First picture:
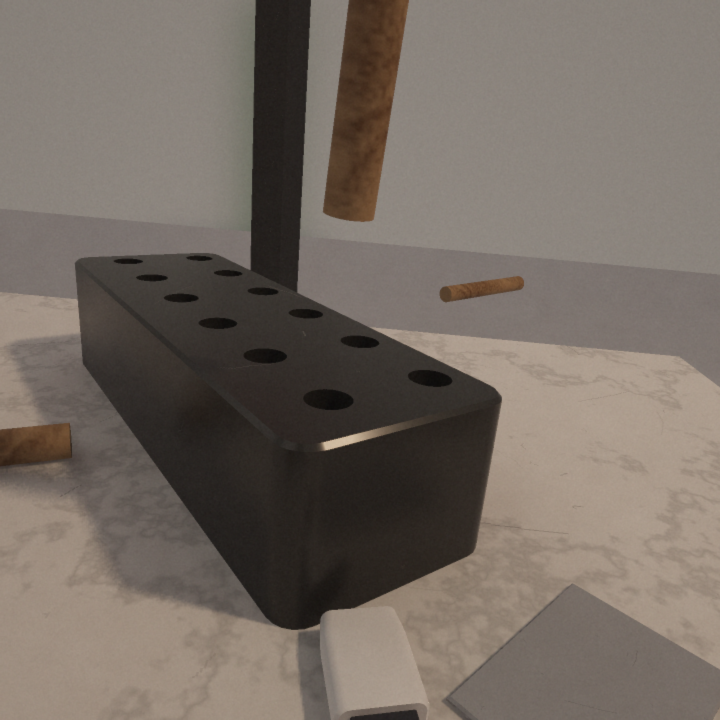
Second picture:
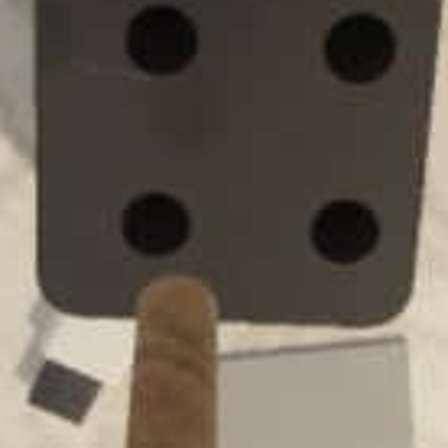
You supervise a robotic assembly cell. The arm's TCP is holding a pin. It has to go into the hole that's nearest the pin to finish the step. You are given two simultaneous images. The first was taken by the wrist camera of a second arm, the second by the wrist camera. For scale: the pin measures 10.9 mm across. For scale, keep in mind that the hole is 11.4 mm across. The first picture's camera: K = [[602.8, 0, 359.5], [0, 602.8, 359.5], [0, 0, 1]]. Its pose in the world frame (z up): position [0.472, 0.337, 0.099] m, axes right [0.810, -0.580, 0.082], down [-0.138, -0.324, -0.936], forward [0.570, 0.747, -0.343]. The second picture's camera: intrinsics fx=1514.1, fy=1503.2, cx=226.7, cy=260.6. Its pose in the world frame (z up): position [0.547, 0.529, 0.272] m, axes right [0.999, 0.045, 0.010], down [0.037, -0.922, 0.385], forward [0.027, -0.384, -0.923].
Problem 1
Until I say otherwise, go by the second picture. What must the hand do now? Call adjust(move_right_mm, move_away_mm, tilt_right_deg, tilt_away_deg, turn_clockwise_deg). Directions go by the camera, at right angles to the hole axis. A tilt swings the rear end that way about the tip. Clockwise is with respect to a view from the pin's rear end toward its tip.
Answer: adjust(-4.0, 3.5, 0, -7, 0)
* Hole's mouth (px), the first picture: (328, 399)
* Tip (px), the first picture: (348, 214)
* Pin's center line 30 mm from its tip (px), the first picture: (370, 56)
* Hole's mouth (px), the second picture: (155, 224)
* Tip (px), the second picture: (177, 309)
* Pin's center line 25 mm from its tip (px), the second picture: (172, 414)
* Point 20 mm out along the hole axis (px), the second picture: (151, 273)
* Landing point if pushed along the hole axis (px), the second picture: (182, 206)
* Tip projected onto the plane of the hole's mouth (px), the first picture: (335, 390)
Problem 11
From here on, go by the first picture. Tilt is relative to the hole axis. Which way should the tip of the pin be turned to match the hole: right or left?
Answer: Right
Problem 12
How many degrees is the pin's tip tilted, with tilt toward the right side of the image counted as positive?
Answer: -4°
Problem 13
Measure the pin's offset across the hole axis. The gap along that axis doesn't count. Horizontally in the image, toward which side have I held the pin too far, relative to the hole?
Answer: The right.
